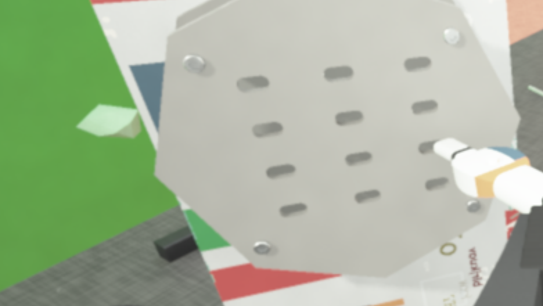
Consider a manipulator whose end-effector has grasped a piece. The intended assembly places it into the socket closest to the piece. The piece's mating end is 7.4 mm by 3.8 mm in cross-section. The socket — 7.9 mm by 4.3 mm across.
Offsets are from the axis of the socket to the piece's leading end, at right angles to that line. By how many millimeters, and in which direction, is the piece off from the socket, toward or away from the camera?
1.1 mm toward the camera
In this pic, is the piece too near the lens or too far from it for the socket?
Too near
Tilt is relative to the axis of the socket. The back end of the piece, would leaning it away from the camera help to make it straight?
Yes
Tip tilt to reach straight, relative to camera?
2° toward the camera.
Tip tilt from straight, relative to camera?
2° away from the camera.
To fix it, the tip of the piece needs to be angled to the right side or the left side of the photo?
It needs to be angled to the right side.
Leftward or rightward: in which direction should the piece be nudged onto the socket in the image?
Leftward
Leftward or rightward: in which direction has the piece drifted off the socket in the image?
Rightward
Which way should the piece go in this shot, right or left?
It should go left.
